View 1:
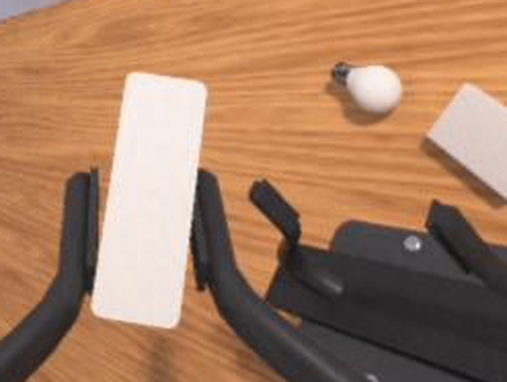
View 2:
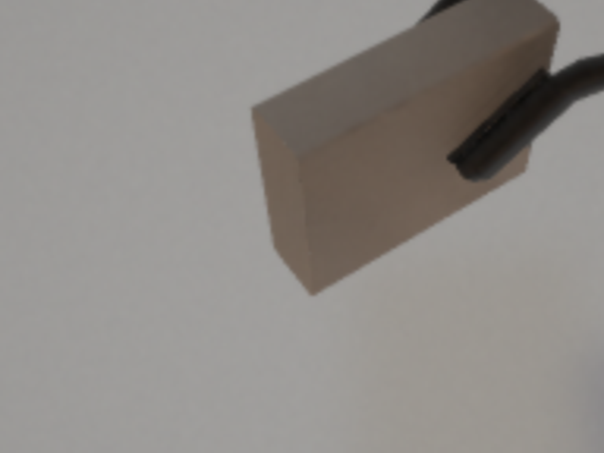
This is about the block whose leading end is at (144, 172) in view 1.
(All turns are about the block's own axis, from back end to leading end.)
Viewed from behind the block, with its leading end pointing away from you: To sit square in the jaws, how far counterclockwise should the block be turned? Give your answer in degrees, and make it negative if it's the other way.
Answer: 10

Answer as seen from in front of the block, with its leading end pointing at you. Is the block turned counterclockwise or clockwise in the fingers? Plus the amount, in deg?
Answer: counterclockwise, 10°

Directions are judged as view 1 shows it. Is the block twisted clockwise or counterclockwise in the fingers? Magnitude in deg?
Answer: clockwise, 10°

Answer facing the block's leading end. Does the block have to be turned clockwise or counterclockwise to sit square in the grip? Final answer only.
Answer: clockwise
